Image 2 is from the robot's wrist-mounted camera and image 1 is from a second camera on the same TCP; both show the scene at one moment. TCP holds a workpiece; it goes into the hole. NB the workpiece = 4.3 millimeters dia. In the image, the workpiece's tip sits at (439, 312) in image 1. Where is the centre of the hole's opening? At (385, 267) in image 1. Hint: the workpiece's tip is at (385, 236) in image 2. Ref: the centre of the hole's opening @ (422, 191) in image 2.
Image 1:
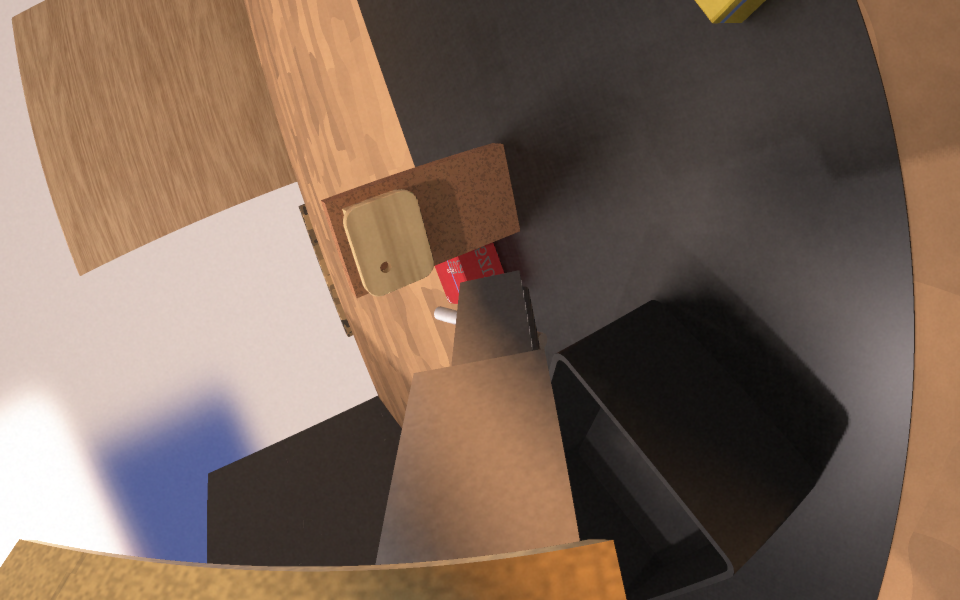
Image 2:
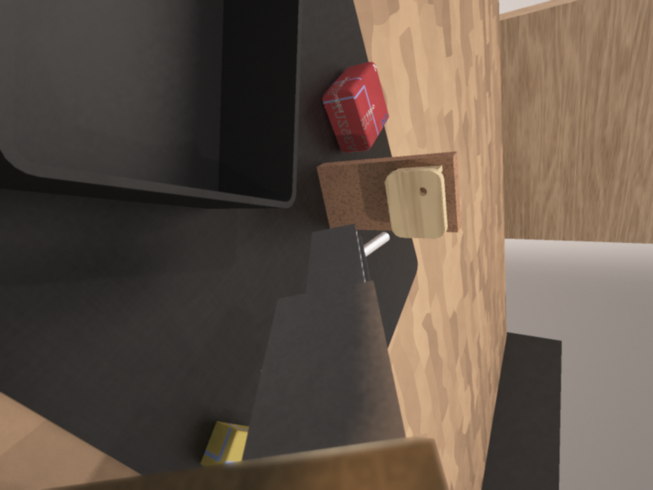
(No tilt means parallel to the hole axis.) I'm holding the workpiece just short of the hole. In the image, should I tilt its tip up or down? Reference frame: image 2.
Down
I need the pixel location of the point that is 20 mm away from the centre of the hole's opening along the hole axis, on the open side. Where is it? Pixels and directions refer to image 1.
(402, 280)
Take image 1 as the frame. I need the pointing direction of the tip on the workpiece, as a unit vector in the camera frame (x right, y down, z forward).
[-0.70, -0.16, 0.70]
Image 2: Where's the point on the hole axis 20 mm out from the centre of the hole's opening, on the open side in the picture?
(410, 205)
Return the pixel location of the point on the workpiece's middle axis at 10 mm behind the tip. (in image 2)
(370, 246)
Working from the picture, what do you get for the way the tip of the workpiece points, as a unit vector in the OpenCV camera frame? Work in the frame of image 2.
[0.71, -0.45, 0.55]
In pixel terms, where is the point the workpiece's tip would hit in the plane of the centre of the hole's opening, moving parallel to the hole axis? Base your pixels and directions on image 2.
(423, 191)
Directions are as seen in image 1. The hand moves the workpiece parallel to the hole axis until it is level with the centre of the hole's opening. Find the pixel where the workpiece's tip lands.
(384, 268)
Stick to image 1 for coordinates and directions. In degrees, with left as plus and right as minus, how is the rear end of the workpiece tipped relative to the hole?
-15.7°
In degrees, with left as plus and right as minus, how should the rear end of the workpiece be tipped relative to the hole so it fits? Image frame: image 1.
+15.7°
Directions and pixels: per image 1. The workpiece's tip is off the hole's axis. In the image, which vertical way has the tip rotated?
Down
